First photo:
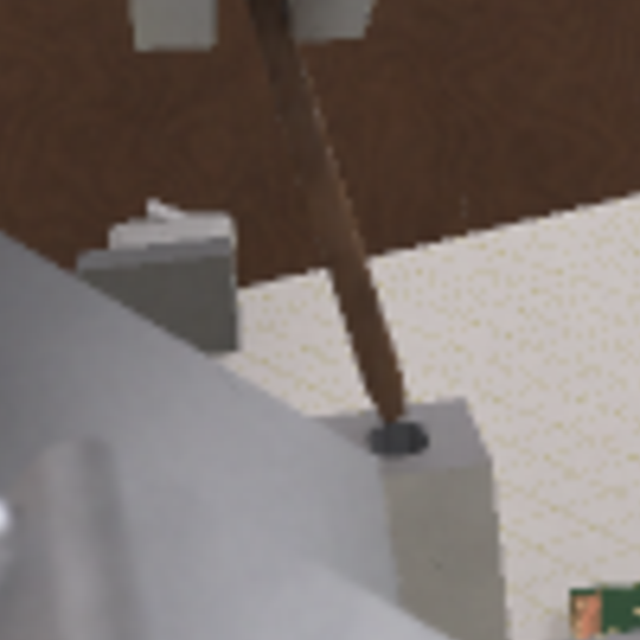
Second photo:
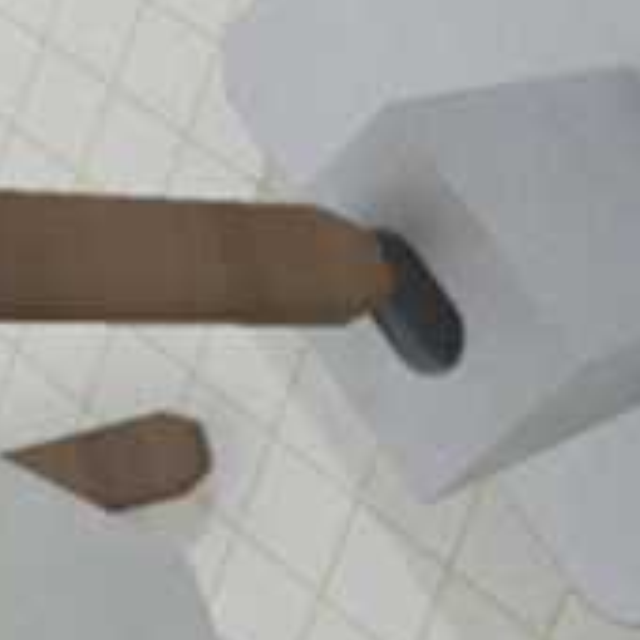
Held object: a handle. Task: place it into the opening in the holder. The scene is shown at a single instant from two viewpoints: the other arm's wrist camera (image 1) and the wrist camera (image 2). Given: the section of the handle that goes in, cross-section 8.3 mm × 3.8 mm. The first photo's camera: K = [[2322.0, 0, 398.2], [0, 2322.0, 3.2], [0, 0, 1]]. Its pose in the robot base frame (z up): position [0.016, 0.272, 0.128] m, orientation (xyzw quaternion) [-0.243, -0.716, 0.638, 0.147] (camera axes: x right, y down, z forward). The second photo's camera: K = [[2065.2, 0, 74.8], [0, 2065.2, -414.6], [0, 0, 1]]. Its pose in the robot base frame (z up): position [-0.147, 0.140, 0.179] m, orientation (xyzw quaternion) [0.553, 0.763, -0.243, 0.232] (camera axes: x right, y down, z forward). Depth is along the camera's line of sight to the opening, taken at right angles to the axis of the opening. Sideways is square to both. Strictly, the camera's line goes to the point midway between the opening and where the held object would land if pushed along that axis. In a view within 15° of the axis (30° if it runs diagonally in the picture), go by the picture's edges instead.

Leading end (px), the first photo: (396,420)
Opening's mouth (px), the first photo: (398,439)
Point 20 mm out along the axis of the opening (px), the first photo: (377,242)
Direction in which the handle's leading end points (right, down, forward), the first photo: [0.31, 0.94, -0.16]
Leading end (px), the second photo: (374,266)
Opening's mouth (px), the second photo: (405,301)
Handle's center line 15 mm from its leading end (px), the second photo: (189,260)
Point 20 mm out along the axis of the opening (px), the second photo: (236,353)
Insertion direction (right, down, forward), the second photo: [0.62, 0.11, 0.77]
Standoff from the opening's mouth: 1.0 mm
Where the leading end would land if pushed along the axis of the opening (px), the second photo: (382,264)
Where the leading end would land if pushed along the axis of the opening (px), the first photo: (397,430)
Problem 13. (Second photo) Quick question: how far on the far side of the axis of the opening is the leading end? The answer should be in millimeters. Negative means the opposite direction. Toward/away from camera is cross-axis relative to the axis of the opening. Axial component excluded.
0.9
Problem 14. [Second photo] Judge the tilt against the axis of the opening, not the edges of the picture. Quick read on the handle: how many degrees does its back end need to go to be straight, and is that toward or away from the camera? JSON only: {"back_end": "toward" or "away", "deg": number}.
{"back_end": "toward", "deg": 17}
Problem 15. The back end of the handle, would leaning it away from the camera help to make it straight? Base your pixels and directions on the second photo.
No
